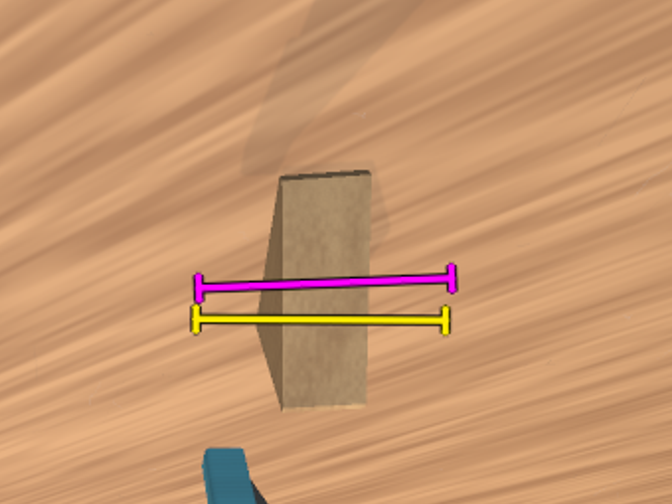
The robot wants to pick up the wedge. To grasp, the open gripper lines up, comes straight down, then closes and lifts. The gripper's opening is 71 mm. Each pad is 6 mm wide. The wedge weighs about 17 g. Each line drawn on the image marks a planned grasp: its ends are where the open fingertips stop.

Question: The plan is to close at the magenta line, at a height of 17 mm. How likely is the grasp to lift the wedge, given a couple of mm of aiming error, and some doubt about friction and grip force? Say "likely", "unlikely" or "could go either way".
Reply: likely
